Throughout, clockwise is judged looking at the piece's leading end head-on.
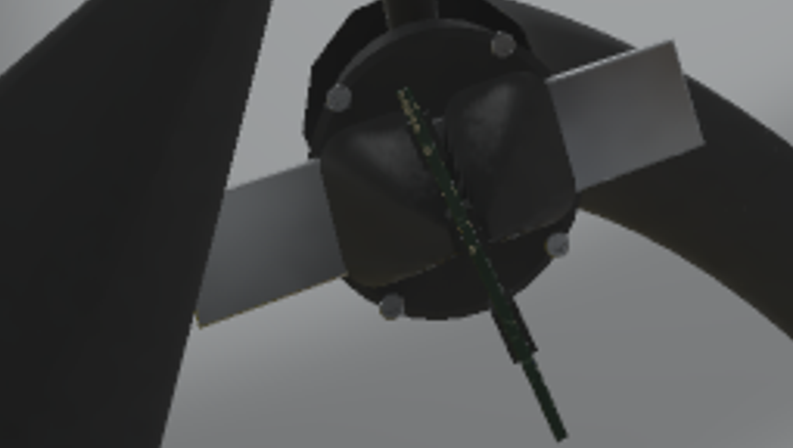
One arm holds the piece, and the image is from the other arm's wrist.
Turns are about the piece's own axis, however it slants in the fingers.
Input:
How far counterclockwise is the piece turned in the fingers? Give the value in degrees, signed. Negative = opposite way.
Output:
10
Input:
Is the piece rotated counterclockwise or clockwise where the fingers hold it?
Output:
counterclockwise
